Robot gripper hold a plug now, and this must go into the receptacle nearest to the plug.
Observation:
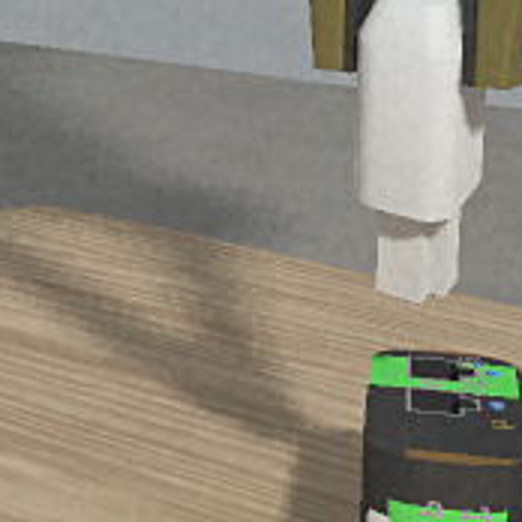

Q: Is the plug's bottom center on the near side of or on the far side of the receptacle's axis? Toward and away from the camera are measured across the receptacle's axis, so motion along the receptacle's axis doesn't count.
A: far side
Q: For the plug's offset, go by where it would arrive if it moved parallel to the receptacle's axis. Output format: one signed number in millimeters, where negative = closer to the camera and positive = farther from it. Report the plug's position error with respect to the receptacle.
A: 2.9
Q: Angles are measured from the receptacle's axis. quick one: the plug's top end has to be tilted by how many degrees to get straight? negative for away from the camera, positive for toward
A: -20.7°
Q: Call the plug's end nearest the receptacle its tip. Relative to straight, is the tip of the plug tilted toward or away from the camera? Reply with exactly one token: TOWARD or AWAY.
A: AWAY
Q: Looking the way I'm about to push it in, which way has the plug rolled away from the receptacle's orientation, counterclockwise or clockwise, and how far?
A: Clockwise, 20.8°.
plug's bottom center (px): (413, 279)
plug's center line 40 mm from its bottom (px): (424, 29)
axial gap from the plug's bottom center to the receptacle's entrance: 16.3 mm
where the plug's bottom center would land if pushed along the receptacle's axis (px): (410, 393)
